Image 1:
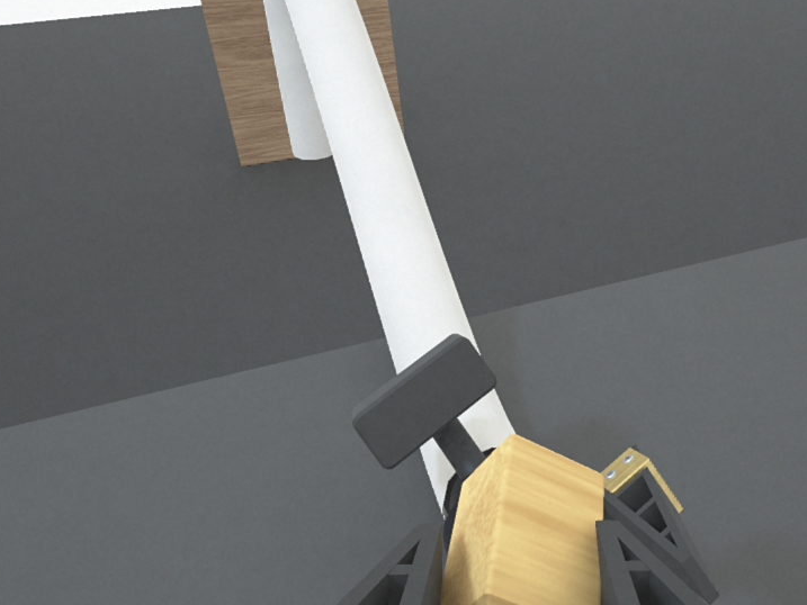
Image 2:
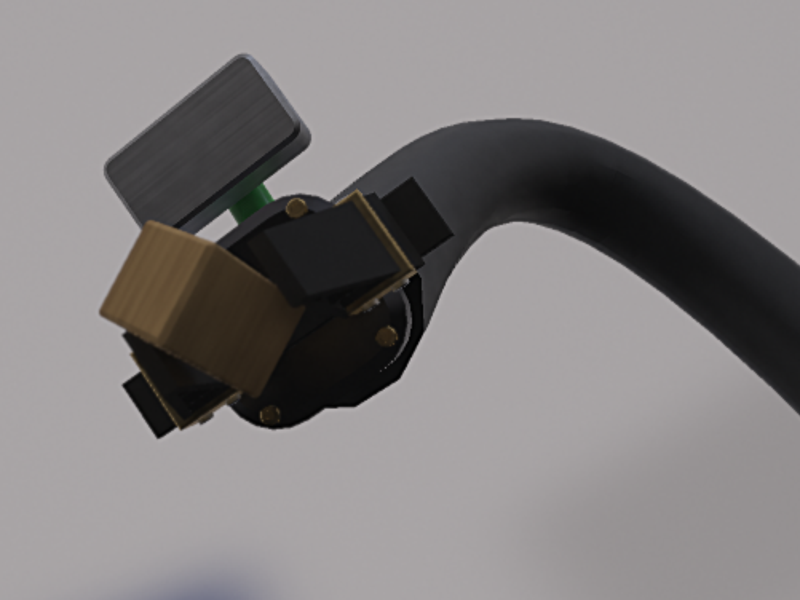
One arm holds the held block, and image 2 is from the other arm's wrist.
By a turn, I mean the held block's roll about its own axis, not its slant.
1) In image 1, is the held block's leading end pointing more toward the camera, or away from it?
away

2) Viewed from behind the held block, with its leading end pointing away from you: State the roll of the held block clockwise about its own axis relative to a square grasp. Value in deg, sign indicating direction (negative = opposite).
30
